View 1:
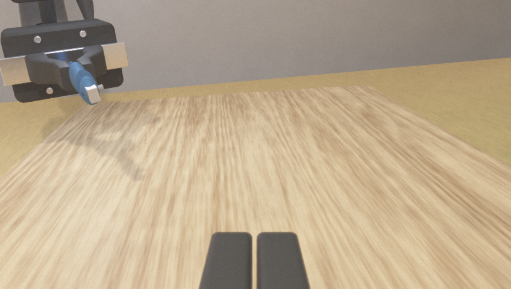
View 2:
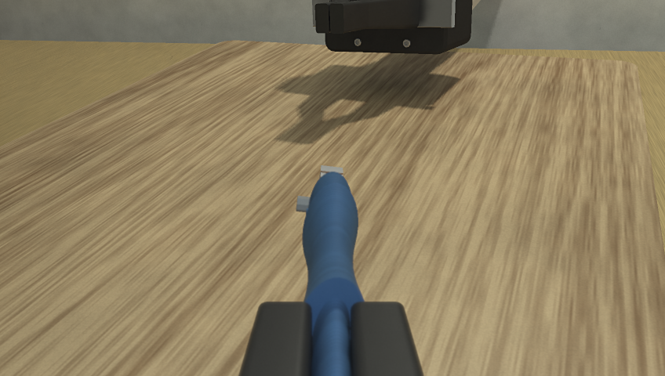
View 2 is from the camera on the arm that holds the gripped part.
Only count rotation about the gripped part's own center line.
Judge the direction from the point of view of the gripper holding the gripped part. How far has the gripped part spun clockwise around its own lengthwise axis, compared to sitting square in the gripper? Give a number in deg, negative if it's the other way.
+7
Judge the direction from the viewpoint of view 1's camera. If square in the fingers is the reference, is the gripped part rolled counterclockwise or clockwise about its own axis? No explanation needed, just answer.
counterclockwise
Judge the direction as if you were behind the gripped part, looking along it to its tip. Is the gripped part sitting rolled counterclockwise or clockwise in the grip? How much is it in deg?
7° clockwise
